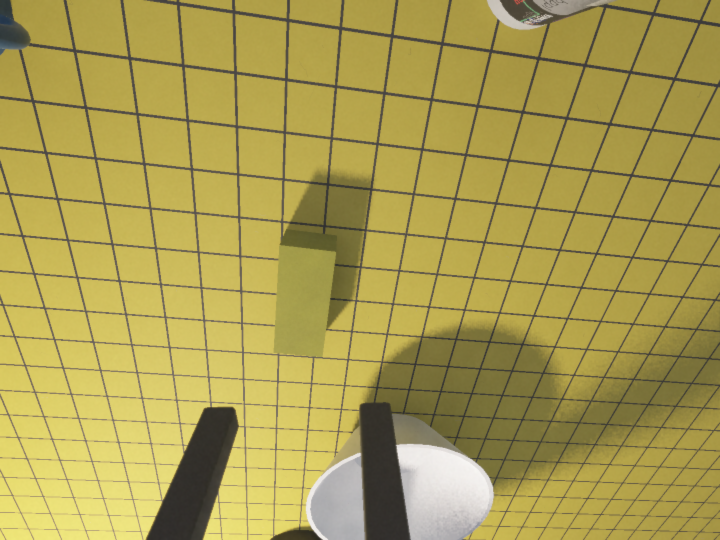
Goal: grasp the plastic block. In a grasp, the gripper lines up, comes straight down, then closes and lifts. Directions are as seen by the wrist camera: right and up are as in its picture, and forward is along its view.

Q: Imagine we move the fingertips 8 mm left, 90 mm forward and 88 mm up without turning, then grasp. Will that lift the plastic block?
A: No.
